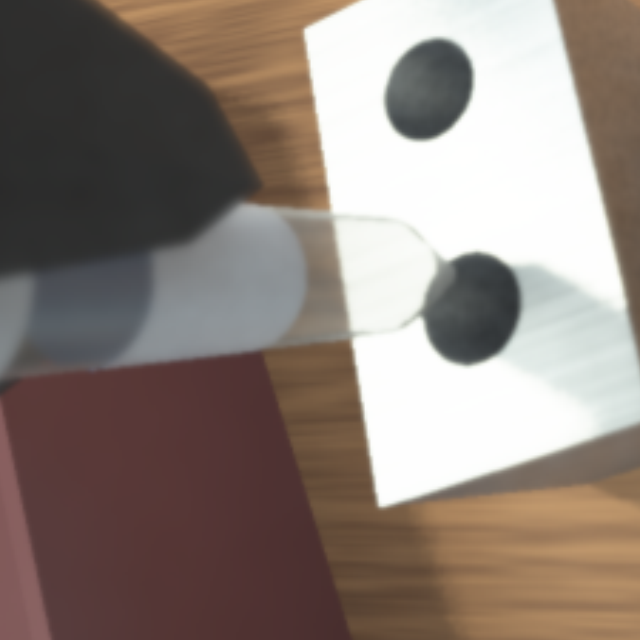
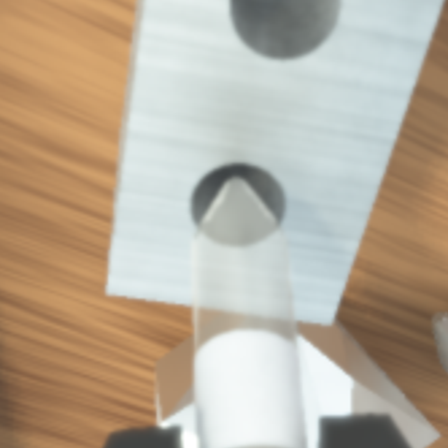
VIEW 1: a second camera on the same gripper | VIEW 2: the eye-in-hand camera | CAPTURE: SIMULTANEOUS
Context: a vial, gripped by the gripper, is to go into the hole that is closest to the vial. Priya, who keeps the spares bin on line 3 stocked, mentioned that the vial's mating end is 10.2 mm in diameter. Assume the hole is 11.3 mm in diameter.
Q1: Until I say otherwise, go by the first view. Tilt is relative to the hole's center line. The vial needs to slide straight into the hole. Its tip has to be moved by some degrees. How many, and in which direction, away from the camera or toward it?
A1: 7 degrees, toward the camera.
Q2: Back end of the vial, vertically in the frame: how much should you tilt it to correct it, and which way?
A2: 8°, up
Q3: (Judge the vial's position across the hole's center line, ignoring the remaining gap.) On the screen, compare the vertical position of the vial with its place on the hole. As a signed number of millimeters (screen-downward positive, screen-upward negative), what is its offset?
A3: -2.7 mm
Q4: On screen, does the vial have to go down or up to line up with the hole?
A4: Down
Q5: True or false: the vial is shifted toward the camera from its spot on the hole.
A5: False
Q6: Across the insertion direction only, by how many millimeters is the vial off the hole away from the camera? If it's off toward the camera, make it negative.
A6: +2.6 mm
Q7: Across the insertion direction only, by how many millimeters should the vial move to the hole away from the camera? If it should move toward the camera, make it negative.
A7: -2.6 mm
